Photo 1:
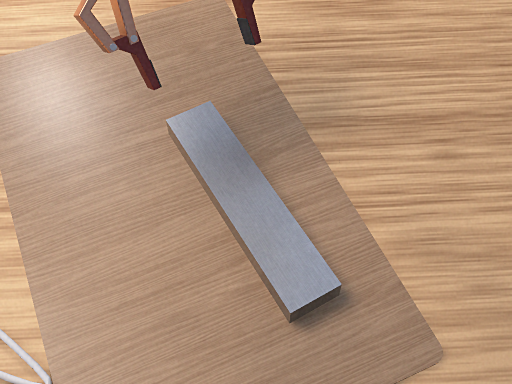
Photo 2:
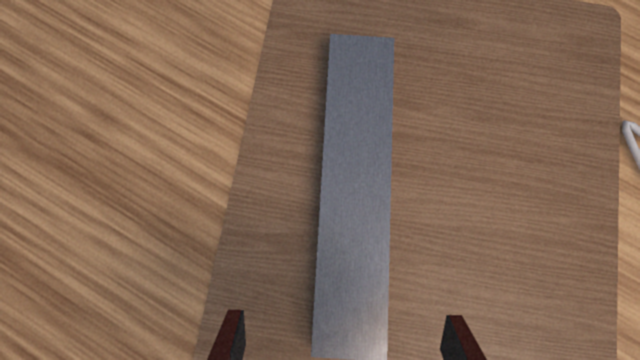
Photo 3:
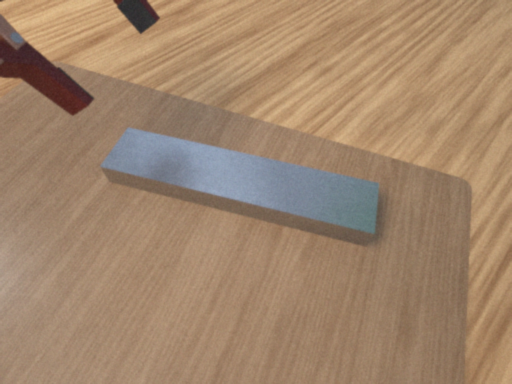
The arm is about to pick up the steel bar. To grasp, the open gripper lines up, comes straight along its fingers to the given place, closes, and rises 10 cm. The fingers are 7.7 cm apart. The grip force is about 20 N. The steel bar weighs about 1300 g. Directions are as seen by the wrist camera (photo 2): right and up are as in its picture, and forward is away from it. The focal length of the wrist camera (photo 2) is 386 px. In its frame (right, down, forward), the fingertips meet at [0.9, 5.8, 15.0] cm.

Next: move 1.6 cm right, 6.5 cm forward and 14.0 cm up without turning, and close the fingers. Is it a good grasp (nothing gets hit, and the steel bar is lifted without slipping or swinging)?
No

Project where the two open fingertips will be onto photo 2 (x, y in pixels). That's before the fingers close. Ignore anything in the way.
[295, 31] and [433, 35]

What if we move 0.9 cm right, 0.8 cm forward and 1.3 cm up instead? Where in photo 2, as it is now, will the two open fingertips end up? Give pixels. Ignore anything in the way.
[269, 288] and [457, 293]

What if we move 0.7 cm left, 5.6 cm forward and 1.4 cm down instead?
[253, 313] and [397, 316]
